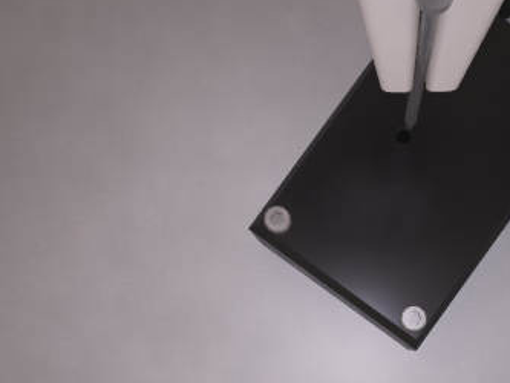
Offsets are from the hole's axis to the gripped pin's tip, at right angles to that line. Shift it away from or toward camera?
Toward
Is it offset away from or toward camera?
Away
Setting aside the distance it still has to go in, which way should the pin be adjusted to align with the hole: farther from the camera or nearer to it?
Nearer
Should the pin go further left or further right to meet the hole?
left
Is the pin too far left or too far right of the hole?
right
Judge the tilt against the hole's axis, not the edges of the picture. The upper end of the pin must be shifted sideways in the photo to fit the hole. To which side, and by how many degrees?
Right, 2°
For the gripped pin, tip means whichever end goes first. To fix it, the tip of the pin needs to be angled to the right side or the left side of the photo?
It needs to be angled to the left side.
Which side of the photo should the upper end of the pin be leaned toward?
The right.
